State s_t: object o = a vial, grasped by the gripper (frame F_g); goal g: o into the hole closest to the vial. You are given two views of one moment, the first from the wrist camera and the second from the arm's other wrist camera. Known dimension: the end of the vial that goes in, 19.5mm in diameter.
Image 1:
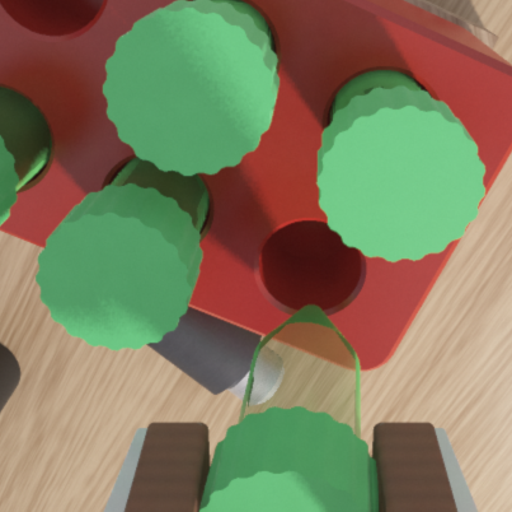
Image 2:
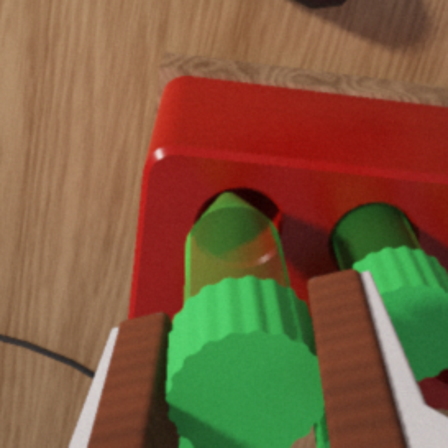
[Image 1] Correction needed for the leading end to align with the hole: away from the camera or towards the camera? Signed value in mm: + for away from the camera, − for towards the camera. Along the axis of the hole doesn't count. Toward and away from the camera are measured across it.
-9.3

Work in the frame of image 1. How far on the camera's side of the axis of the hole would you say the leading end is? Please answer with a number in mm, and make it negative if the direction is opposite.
-9.3

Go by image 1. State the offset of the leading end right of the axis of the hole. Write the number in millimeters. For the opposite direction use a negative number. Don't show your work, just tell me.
0.6

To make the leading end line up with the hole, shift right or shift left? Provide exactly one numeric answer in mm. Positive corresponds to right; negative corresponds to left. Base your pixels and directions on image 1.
-0.6

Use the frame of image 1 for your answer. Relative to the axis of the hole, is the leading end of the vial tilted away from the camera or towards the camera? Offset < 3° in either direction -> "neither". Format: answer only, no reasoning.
neither

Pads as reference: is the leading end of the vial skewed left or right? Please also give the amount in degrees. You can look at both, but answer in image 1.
right, 5°

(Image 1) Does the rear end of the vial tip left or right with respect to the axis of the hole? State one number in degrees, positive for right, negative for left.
-3

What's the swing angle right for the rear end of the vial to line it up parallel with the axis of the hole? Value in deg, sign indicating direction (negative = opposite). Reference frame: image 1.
3
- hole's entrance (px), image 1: (310, 269)
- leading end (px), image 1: (311, 315)
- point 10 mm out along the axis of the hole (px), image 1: (309, 295)
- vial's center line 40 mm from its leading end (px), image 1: (295, 464)
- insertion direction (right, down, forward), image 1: [0.04, -0.32, 0.95]
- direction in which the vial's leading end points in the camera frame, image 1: [0.09, -0.32, 0.94]
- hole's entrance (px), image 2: (240, 228)
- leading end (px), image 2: (228, 201)
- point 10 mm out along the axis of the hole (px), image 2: (241, 255)
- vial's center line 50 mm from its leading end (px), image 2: (246, 377)
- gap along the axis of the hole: 2.1 mm
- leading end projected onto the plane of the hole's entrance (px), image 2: (228, 196)
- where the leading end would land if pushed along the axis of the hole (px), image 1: (311, 309)

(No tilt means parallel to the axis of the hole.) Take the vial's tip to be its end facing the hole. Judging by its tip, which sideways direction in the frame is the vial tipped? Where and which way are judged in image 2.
Left

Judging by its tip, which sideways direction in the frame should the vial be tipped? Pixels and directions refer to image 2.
Right
